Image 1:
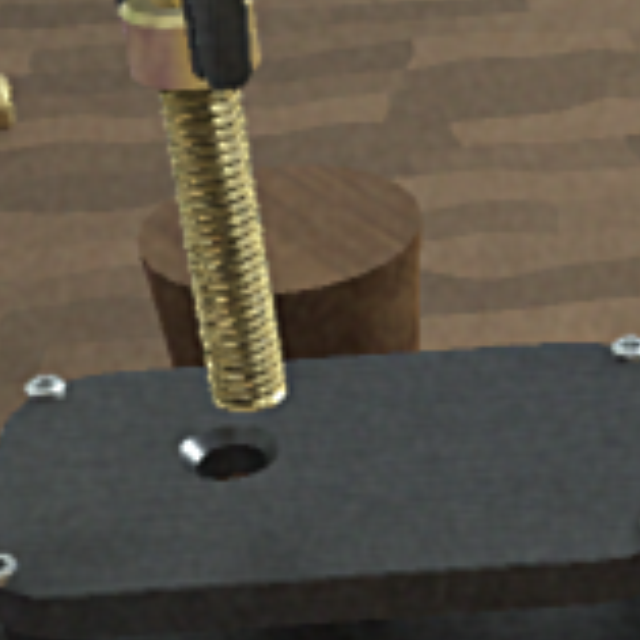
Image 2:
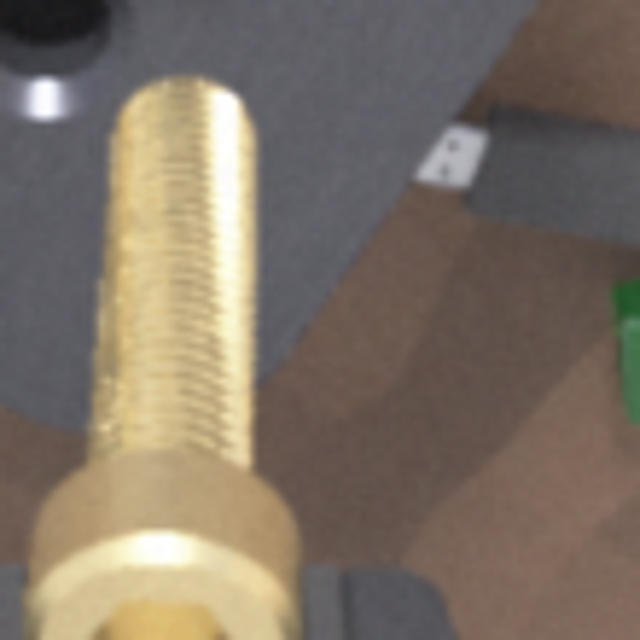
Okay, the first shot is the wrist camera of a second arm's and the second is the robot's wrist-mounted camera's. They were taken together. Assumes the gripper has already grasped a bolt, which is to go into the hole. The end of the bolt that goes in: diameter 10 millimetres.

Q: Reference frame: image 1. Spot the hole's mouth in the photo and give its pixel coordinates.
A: (229, 452)

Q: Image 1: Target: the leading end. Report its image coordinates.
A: (249, 395)

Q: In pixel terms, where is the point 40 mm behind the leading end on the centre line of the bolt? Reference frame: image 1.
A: (202, 107)

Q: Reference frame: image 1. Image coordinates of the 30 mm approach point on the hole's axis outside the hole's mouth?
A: (198, 260)

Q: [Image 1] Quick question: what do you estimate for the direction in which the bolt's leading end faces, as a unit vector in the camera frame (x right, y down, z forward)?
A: [0.07, 0.80, 0.60]

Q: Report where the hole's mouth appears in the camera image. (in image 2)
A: (43, 36)

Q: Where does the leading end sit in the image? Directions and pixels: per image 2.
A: (184, 134)

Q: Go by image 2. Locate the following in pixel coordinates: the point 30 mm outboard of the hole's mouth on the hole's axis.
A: (26, 261)

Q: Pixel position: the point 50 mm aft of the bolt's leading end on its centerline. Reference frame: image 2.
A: (163, 608)

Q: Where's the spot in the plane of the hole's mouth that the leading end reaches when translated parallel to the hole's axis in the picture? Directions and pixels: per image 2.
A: (183, 33)

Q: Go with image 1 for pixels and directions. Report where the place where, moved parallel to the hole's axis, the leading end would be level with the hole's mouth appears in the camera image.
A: (263, 485)

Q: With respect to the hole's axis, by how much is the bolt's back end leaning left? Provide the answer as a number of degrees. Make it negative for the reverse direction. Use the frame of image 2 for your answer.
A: 2

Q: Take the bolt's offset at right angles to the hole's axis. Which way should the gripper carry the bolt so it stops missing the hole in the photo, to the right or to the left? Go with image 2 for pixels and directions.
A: It should carry it to the left.
